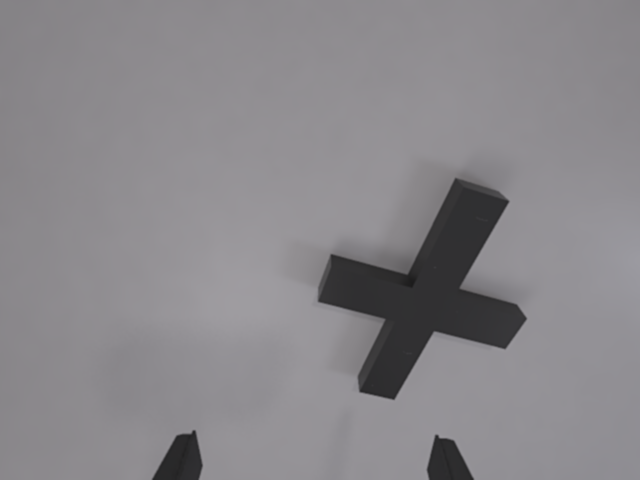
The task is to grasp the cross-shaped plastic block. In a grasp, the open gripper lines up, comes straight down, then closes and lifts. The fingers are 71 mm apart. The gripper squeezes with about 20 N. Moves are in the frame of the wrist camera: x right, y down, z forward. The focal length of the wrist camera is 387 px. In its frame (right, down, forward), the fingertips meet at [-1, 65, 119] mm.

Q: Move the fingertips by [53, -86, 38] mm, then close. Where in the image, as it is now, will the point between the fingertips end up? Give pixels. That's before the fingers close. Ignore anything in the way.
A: [445, 187]

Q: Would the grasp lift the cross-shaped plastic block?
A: Yes

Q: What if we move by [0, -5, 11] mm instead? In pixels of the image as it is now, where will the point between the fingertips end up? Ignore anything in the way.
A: [315, 417]

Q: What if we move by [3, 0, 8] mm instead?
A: [324, 437]

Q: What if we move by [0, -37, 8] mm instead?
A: [315, 324]

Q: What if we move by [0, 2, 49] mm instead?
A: [316, 394]
